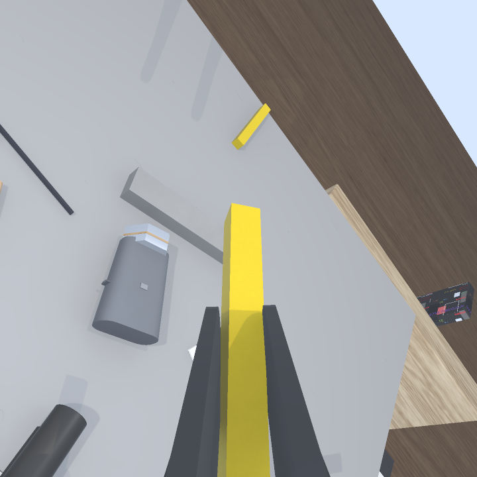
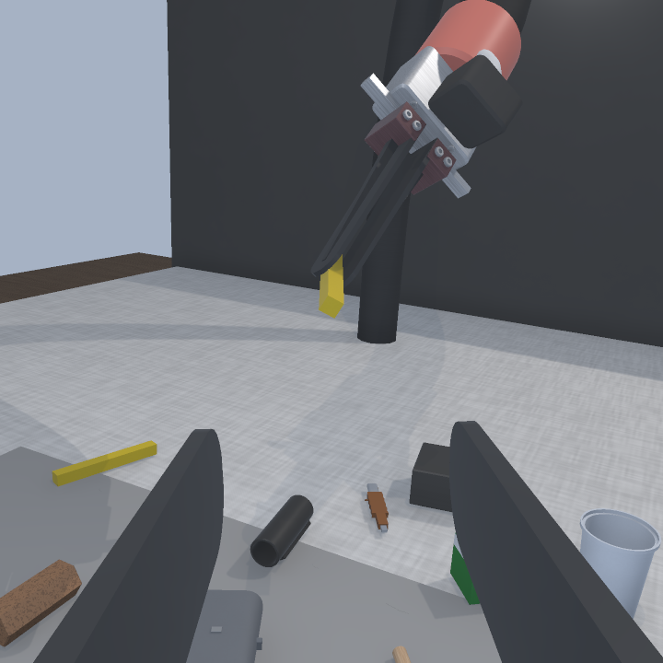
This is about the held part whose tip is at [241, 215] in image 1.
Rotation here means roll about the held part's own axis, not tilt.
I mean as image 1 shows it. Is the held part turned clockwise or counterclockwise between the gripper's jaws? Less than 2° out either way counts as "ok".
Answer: Clockwise
